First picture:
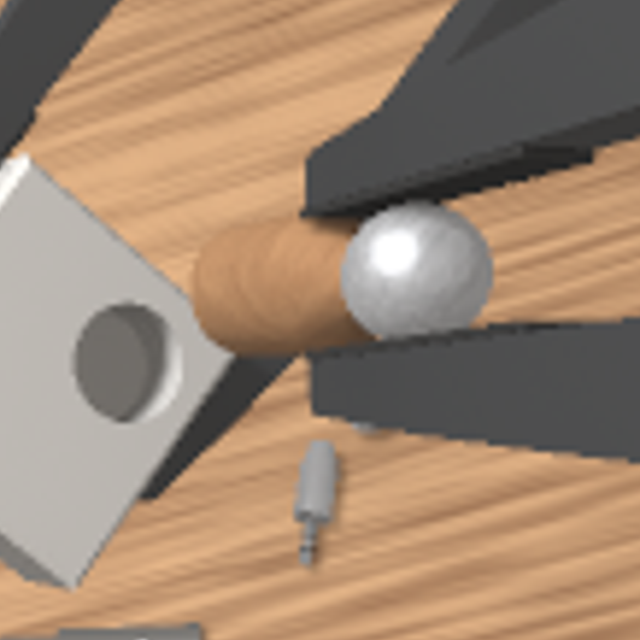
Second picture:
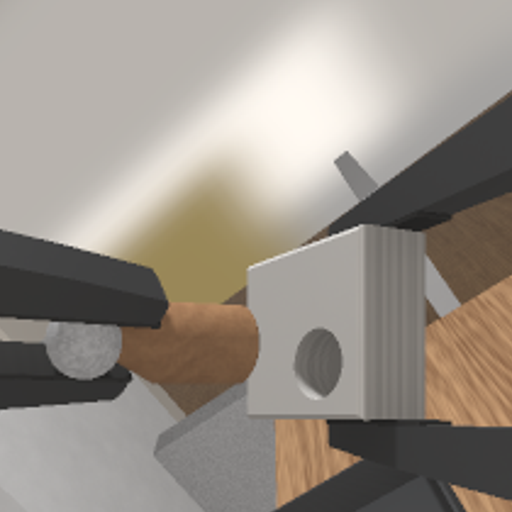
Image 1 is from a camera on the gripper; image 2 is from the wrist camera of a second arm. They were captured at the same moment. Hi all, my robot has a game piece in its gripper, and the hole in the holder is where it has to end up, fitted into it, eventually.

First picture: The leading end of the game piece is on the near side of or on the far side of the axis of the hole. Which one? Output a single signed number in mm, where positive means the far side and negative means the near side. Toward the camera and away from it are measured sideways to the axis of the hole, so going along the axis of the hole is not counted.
3.2
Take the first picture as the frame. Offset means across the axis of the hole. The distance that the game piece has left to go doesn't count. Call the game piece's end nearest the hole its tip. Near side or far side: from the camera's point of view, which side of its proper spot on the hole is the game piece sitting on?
Far side
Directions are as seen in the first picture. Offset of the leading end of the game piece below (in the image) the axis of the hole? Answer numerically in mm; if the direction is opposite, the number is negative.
-6.0
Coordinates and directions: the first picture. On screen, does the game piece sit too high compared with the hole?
Yes
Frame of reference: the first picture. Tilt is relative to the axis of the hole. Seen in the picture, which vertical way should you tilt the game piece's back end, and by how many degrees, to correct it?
Up, 2.7°
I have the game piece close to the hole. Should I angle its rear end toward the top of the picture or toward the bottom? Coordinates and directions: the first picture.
Top
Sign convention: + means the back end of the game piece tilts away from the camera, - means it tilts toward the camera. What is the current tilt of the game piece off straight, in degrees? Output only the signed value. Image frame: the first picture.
-1.6
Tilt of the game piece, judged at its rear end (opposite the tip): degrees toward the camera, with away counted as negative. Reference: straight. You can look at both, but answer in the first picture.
1.6°
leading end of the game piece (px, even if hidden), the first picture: [247, 290]
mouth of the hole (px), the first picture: [128, 363]
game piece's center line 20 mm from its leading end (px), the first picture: [360, 280]
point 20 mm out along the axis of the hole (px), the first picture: [216, 353]
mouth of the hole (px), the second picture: [317, 363]
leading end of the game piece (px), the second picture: [239, 345]
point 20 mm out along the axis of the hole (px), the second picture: [230, 360]
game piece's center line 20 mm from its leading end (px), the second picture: [132, 342]
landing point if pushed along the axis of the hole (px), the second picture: [340, 350]
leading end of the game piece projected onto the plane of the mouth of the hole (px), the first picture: [146, 308]
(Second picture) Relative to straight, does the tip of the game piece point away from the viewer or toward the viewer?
toward
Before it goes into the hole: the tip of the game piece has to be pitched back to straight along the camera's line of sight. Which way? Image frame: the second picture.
Away from the lens
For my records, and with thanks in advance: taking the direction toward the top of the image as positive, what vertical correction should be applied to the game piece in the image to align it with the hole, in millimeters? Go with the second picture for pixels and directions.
-2.8 mm
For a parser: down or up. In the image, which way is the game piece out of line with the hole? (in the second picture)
up
